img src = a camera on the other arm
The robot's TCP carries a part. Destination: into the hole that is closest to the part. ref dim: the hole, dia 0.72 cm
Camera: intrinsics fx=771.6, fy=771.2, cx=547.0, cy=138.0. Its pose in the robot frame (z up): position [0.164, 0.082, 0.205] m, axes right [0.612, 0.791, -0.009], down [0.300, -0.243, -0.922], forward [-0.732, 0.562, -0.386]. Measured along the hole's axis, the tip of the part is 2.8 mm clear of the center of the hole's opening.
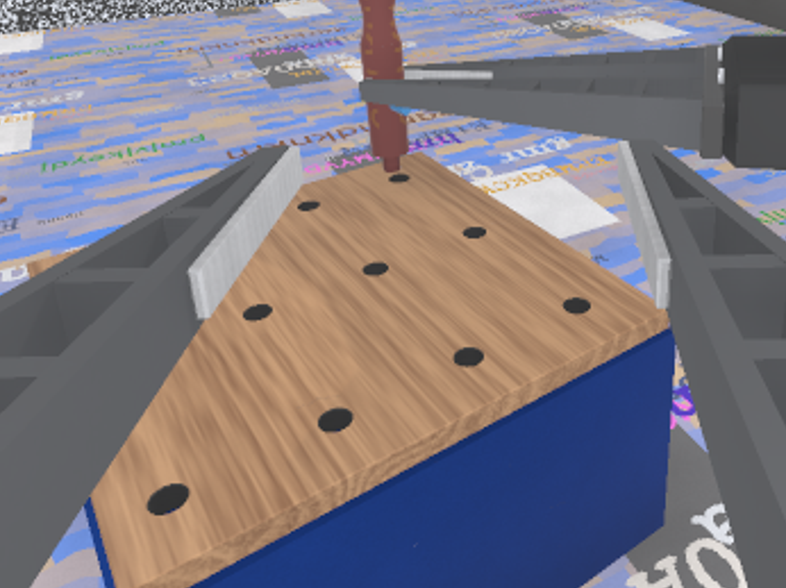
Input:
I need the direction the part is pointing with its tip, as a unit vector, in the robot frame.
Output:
[0.08, -0.04, -1.00]

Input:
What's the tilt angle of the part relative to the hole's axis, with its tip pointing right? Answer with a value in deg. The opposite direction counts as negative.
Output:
0

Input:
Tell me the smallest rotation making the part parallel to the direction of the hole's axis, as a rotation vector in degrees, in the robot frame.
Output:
[3, 5, 0]

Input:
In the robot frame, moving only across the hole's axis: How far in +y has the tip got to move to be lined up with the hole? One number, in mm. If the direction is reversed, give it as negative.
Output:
1

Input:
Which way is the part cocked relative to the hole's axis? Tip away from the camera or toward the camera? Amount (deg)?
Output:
Toward, 5°

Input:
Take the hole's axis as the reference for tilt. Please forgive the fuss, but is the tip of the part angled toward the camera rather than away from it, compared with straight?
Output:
Yes

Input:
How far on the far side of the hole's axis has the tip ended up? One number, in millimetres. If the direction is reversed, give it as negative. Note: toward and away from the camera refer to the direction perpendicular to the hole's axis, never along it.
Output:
2
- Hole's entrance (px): (399, 178)
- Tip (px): (392, 169)
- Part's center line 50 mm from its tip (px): (380, 36)
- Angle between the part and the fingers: 90°
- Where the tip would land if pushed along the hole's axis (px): (392, 176)
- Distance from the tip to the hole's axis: 3 mm
